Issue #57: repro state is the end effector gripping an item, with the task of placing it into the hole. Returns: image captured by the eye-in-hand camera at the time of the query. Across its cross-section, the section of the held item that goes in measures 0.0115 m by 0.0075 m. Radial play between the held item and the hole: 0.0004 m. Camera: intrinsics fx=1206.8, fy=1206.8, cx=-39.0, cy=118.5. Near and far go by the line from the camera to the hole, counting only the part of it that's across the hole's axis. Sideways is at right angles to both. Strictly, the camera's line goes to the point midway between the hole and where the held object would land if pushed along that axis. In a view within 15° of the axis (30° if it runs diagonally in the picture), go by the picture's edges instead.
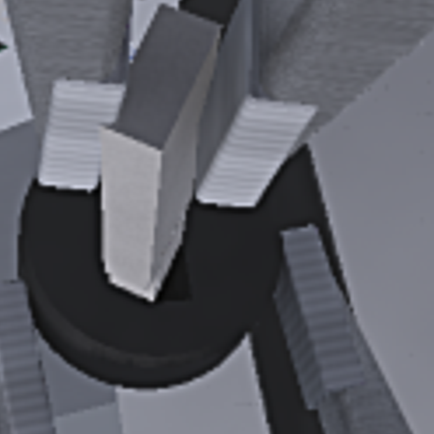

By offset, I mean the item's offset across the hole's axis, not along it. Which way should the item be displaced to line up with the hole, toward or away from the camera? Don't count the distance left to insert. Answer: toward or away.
away
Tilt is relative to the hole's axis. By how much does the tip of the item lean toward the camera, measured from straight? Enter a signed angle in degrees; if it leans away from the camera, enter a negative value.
-2°
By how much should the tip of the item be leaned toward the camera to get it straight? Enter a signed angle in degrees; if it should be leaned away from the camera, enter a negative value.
2°
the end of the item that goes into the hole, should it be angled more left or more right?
left
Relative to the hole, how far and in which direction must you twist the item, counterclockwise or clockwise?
Twist it 32° counterclockwise.
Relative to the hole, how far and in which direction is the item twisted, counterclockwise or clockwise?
It's twisted 32° clockwise.
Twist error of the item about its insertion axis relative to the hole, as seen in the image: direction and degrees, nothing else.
clockwise 32°
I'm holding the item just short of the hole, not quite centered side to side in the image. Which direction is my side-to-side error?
Leftward.
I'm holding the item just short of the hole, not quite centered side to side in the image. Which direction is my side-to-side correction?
Rightward.
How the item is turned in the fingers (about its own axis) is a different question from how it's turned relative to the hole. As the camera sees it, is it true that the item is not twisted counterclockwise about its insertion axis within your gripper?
Yes
